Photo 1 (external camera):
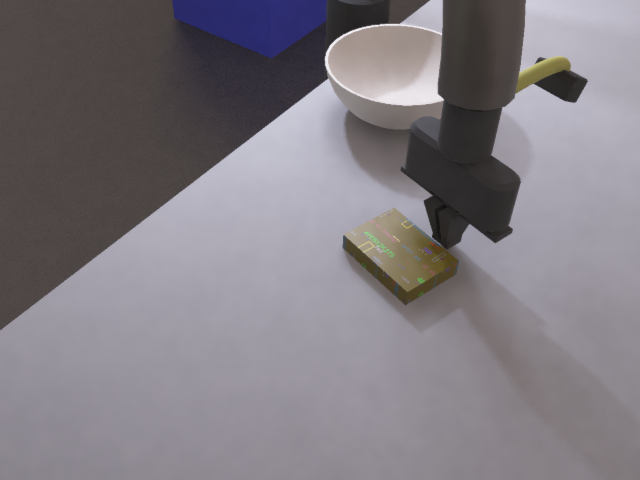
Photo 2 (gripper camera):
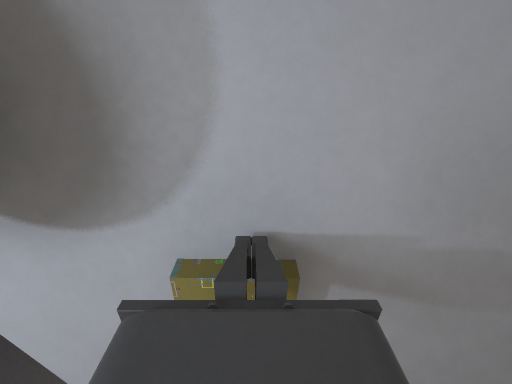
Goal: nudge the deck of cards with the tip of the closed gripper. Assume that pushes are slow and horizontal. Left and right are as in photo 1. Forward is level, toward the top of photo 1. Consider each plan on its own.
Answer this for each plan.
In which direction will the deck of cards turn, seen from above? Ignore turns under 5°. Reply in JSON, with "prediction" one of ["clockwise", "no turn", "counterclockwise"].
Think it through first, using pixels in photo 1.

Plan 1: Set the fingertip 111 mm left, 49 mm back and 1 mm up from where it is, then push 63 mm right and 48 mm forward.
Center of mass: [399, 254]
Path: [330, 274] to [396, 238]
Looking along the push, its line passes 18 mm left of the center of mass.
Pushing on the left turns it clockwise.
Answer: {"prediction": "clockwise"}

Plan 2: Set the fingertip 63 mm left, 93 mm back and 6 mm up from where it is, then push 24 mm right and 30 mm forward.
Center of mass: [399, 254]
Path: [386, 309] to [411, 283]
Looking along the push, its line passes 31 mm right of the center of mass.
Pushing on the right turns it counterclockwise.
Answer: {"prediction": "counterclockwise"}

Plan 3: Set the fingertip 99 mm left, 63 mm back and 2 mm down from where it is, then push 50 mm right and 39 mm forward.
Center of mass: [399, 254]
Path: [343, 288] to [396, 258]
The line of the push goes through the center of mass.
That leaves almost no lever to turn it.
Answer: {"prediction": "no turn"}

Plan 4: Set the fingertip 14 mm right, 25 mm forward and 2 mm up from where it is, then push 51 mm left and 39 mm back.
Center of mass: [399, 254]
Path: [457, 220] to [409, 248]
The line of the push goes through the center of mass.
That leaves almost no lever to turn it.
Answer: {"prediction": "no turn"}

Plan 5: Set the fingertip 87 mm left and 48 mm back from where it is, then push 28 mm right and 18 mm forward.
Center of mass: [399, 254]
Path: [356, 274] to [385, 260]
Looking along the push, its line passes 1 mm left of the center of mass.
That leaves almost no lever to turn it.
Answer: {"prediction": "no turn"}

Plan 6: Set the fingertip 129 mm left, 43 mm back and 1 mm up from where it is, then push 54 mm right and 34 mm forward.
Center of mass: [399, 254]
Path: [310, 269] to [368, 244]
Looking along the push, its line passes 26 mm left of the center of mass.
Pushing on the left turns it clockwise.
Answer: {"prediction": "clockwise"}

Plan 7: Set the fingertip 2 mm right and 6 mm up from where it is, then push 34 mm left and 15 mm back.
Center of mass: [399, 254]
Path: [449, 234] to [415, 245]
The line of the push goes through the center of mass.
That leaves almost no lever to turn it.
Answer: {"prediction": "no turn"}

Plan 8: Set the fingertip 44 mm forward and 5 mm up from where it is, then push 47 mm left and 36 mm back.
Center of mass: [399, 254]
Path: [441, 204] to [397, 228]
Looking along the push, its line passes 24 mm right of the center of mass.
Pushing on the right turns it counterclockwise.
Answer: {"prediction": "counterclockwise"}
